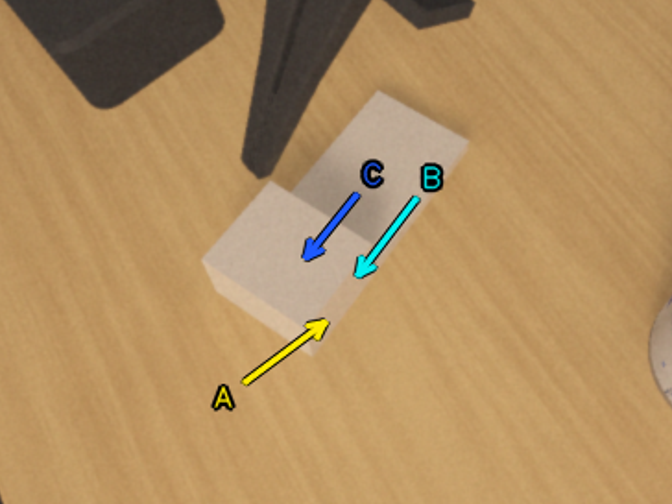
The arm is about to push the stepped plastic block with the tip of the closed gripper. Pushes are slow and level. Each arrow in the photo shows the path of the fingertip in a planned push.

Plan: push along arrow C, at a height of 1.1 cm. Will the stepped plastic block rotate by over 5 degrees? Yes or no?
No

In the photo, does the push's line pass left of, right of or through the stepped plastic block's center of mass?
Through it

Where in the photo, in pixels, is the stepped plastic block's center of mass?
[319, 238]

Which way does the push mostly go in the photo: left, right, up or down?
down

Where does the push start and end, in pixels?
From [356, 195] to [306, 257]
